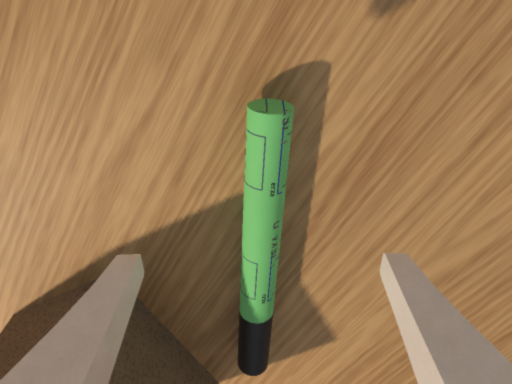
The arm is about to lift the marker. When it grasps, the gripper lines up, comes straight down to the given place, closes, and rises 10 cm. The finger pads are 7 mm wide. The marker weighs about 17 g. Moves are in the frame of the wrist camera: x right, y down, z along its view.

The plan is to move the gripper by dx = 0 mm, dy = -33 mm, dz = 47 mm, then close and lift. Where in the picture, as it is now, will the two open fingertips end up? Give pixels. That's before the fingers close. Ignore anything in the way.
(180, 152) and (341, 150)

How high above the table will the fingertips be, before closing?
5 mm

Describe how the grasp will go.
It's held firmly, and lifts cleanly.

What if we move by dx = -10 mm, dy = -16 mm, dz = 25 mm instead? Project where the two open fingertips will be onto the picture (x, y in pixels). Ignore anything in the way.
(133, 196) and (324, 195)

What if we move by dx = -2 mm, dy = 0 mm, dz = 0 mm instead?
(132, 262) and (371, 261)

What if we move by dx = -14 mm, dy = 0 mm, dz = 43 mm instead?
(138, 241) and (305, 240)

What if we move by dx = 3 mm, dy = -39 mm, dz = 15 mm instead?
(166, 120) and (373, 118)

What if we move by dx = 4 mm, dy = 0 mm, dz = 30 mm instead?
(181, 246) and (363, 245)
